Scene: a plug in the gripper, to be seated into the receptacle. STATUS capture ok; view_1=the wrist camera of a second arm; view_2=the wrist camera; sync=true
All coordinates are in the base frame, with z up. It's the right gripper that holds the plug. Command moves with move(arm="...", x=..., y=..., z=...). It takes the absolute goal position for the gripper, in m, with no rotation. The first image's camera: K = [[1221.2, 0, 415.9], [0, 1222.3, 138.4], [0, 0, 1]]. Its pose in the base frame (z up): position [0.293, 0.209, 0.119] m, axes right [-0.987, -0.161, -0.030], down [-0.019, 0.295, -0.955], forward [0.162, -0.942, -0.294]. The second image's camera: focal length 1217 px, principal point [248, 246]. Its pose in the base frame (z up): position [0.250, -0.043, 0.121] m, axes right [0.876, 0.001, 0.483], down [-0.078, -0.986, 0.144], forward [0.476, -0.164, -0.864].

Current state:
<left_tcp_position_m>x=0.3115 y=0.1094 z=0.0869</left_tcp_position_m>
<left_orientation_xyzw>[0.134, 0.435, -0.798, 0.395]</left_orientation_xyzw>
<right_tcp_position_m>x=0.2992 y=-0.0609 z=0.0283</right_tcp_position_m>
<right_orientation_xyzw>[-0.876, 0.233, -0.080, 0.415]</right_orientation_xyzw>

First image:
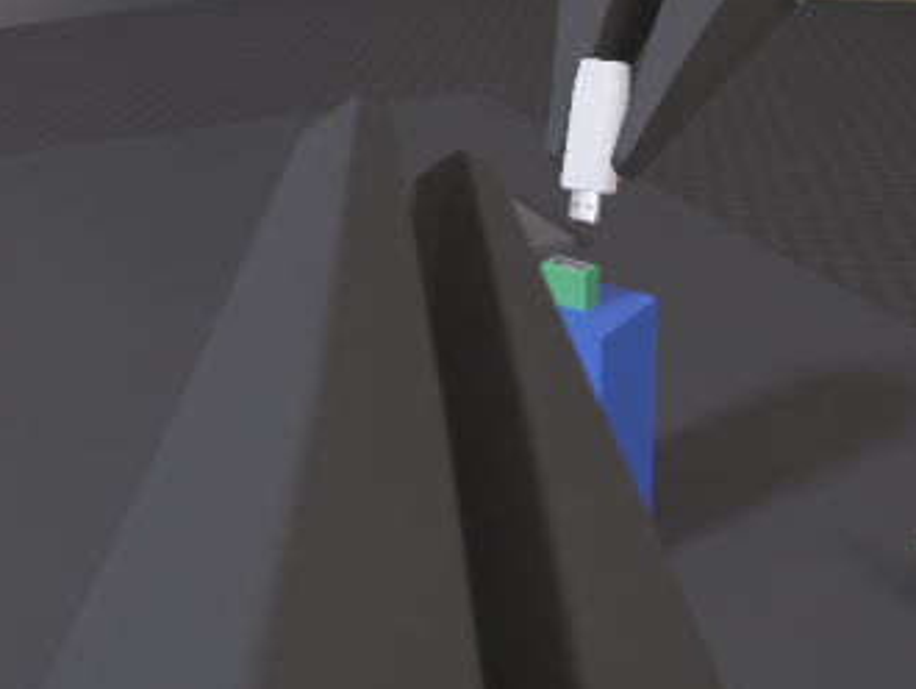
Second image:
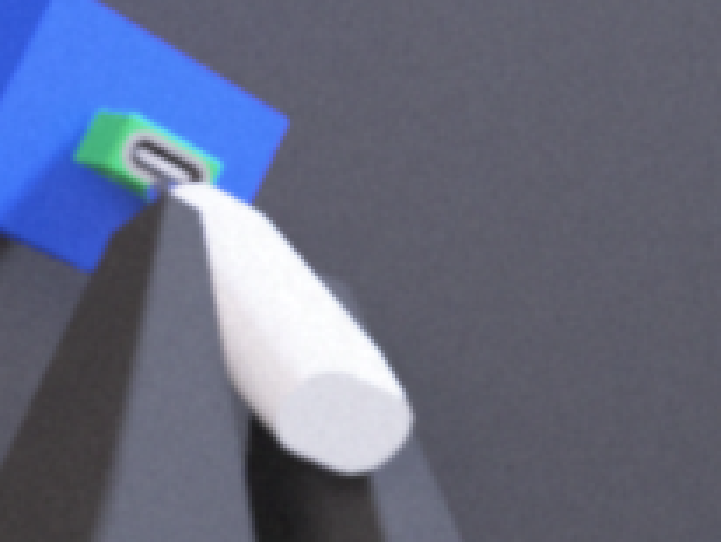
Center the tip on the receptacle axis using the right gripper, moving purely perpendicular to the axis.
move(arm="right", x=0.3022, y=-0.0585, z=0.0283)

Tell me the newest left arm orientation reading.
[0.134, 0.435, -0.798, 0.395]

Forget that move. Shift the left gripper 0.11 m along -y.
move(arm="left", x=0.3115, y=-0.0006, z=0.0869)
